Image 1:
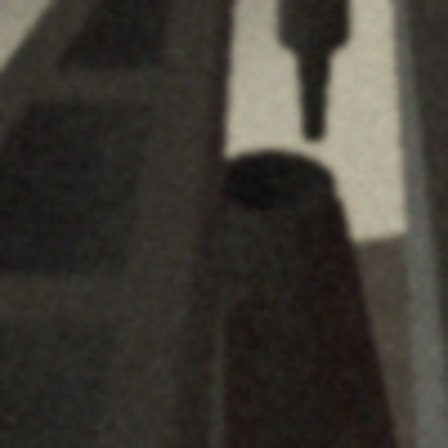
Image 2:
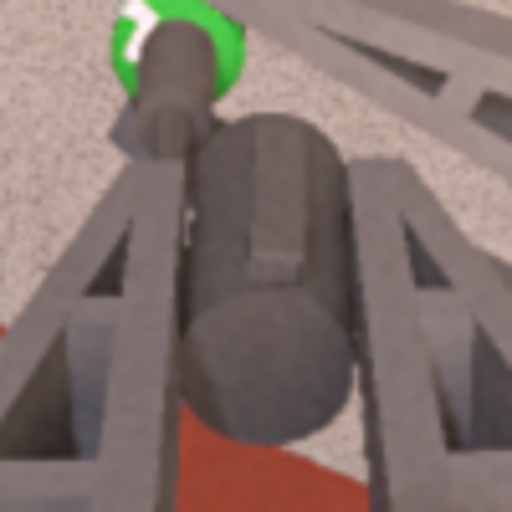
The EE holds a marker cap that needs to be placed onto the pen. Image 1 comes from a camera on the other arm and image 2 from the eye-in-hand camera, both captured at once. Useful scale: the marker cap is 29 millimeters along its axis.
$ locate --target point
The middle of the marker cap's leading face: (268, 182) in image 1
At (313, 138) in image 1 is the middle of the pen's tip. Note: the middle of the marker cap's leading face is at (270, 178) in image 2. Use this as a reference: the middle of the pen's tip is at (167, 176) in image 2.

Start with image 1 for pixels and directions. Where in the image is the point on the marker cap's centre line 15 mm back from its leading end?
(270, 327)
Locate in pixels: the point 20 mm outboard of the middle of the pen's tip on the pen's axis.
(313, 326)
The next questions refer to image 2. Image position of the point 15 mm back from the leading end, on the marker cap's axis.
(268, 269)
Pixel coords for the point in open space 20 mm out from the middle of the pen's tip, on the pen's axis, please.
(157, 304)
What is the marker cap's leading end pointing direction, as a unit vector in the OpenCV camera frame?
[0.02, -0.41, 0.91]
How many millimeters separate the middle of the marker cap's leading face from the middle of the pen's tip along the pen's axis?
0.3 mm
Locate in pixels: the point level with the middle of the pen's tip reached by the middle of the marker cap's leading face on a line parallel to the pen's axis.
(270, 176)
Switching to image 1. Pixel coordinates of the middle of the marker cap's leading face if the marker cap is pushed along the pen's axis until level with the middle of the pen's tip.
(268, 179)
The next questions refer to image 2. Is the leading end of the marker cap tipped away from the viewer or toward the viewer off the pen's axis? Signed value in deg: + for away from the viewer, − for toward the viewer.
0
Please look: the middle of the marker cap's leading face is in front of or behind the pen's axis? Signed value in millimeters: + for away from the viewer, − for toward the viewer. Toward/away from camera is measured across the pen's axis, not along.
-0.3
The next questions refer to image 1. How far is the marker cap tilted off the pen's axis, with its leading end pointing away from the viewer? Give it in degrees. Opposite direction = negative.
-1
